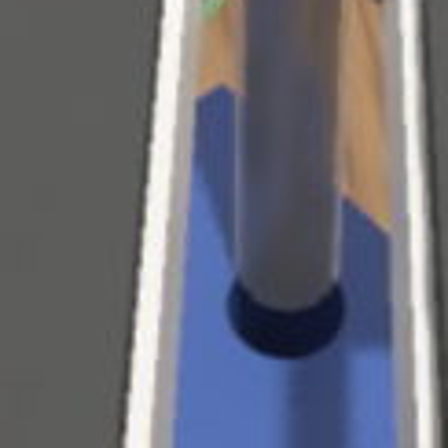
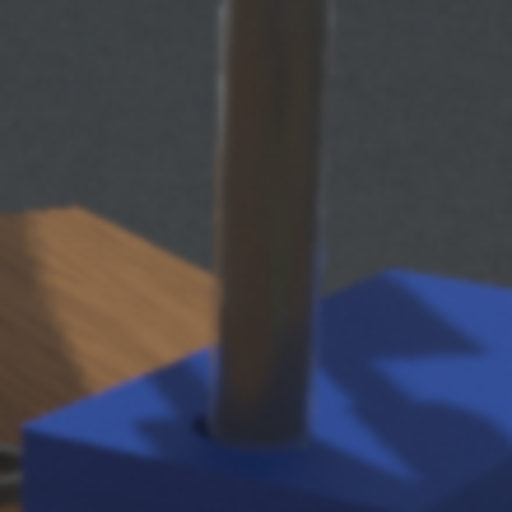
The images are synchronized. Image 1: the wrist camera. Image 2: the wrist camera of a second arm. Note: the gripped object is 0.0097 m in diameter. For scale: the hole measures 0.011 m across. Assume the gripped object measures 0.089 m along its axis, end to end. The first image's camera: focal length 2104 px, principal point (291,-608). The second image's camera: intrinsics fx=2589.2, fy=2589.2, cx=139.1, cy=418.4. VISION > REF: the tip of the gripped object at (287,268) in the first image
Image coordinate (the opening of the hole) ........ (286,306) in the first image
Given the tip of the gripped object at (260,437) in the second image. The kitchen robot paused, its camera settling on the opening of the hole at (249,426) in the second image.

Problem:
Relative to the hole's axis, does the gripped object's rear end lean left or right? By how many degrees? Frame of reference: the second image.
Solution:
0.6° right
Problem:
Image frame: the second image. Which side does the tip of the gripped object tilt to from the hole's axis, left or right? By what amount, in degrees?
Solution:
0.6° left
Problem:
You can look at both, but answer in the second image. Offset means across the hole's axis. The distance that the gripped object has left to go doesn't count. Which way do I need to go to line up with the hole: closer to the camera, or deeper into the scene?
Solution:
Deeper into the scene.
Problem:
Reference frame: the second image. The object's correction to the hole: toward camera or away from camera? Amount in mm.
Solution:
Away from camera, 3.7 mm.
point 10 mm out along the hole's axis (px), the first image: (288,233)
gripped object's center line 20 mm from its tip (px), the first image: (290,119)
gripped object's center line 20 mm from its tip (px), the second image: (269,222)
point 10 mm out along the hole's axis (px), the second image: (252,322)
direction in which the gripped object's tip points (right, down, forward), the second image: [-0.02, 0.95, 0.31]
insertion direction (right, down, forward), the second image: [-0.01, 0.95, 0.31]
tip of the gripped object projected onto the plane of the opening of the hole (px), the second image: (260,439)
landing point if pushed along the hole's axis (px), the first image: (287,269)
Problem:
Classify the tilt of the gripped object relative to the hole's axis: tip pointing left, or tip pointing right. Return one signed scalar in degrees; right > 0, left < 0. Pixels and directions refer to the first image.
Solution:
0.7
